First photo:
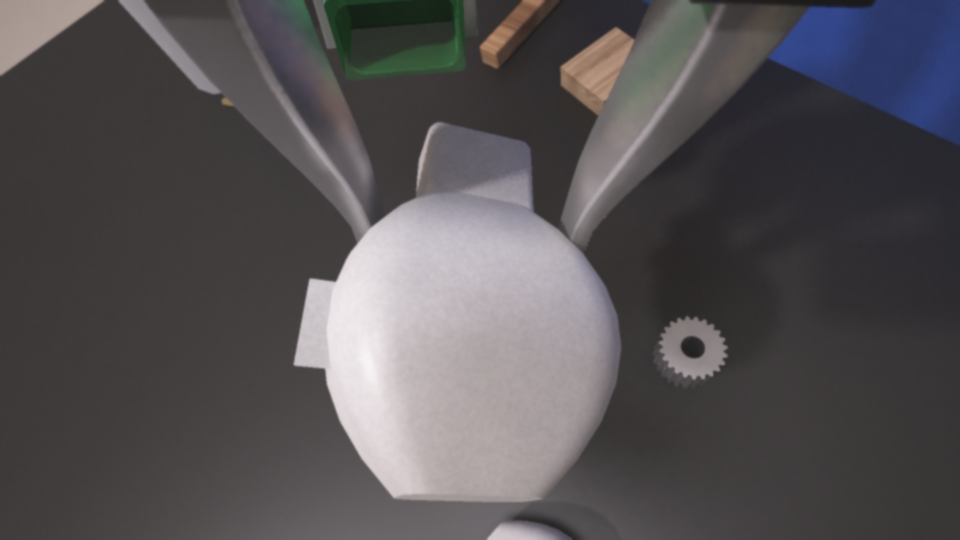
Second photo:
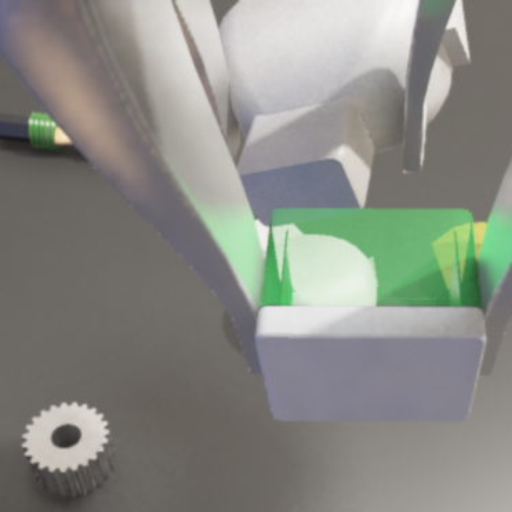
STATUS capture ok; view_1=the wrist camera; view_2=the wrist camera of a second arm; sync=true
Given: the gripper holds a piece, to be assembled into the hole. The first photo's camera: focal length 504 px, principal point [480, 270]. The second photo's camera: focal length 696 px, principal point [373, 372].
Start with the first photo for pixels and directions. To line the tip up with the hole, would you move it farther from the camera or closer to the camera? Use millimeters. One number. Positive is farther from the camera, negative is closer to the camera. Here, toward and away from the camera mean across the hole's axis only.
-10

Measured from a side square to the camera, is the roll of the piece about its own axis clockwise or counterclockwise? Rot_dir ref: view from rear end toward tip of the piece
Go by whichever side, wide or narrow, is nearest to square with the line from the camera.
clockwise

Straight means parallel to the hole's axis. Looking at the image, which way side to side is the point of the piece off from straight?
Right

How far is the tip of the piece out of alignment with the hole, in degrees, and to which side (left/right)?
6.9 degrees, right

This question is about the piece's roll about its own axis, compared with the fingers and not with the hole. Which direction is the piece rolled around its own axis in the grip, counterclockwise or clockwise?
clockwise

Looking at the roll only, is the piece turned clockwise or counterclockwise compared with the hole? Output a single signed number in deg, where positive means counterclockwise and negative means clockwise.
-18.3

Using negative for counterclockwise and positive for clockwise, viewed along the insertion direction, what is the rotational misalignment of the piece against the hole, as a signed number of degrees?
+18.3°

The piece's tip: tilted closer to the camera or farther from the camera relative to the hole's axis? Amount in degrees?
0.9° farther

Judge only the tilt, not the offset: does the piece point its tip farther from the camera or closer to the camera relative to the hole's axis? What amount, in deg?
0.9° farther

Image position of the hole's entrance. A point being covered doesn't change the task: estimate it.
[400, 38]

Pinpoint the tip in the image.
[473, 152]

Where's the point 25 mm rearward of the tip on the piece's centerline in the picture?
[472, 245]

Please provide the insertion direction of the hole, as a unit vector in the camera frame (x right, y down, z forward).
[-0.11, -0.89, 0.45]

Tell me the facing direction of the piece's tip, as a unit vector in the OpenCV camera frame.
[0.01, -0.88, 0.47]

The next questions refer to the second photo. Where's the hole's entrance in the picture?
[371, 260]

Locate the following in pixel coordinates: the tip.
[298, 195]

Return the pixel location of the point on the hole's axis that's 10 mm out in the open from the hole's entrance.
[371, 217]

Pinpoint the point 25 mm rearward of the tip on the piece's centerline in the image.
[319, 116]

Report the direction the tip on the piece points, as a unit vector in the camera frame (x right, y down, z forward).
[-0.12, 0.82, -0.55]

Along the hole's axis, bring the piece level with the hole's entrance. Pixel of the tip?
[289, 301]

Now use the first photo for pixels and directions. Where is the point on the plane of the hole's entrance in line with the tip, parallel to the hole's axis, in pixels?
[462, 68]
